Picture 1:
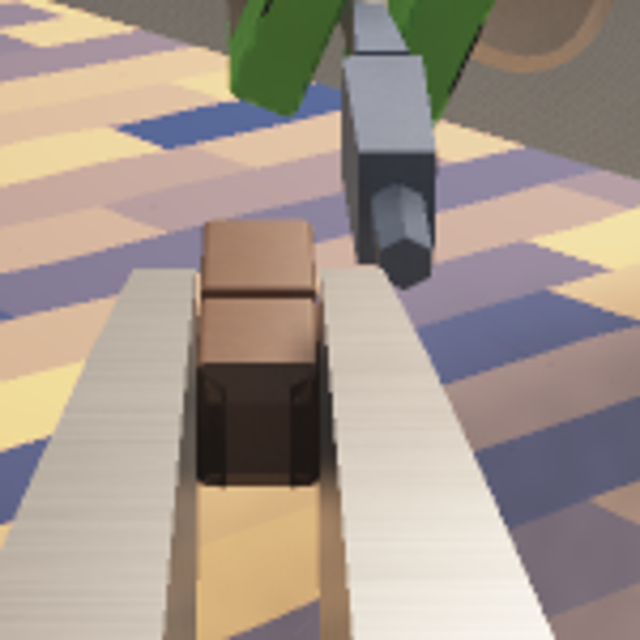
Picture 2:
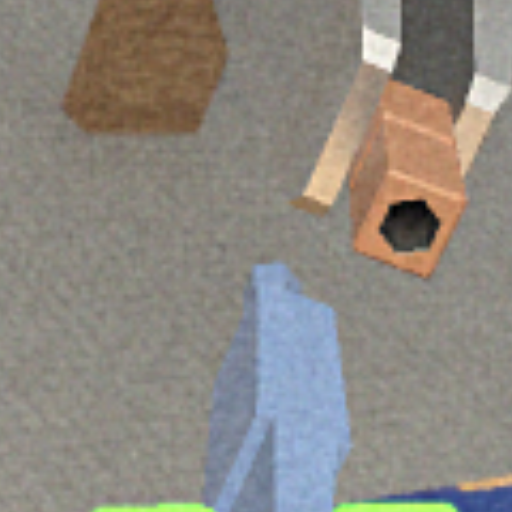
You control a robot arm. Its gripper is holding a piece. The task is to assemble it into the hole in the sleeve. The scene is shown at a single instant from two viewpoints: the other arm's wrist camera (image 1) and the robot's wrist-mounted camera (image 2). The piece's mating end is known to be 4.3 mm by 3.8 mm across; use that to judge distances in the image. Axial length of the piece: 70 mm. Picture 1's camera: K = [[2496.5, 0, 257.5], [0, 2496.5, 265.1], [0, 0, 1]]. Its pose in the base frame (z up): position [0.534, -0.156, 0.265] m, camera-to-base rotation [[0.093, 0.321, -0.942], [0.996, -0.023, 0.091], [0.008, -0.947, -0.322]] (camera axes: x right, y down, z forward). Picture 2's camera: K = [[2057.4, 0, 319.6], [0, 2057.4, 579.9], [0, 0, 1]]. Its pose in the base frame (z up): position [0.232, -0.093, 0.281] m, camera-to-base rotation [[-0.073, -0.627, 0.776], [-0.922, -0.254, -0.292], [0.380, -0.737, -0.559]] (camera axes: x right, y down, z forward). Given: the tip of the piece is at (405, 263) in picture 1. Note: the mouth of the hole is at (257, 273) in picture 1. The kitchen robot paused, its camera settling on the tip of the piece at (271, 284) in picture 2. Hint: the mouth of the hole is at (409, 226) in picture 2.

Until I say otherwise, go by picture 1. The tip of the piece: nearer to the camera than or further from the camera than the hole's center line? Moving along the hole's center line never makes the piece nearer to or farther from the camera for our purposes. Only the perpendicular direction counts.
further
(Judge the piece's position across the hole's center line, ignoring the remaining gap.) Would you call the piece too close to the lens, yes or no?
No
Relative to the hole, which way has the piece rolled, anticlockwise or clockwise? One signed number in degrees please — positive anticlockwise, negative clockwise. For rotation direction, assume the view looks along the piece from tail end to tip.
0
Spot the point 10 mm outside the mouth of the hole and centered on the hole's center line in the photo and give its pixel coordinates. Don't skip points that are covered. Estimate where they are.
(257, 217)
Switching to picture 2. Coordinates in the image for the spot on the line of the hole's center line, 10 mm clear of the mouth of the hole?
(416, 279)
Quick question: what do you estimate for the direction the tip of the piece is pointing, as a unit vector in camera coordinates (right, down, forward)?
[-0.02, -0.55, 0.84]
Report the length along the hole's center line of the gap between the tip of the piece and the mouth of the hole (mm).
11.5
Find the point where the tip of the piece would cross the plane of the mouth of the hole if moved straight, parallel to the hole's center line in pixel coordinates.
(272, 224)
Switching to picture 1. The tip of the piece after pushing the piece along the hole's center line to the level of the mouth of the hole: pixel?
(415, 330)
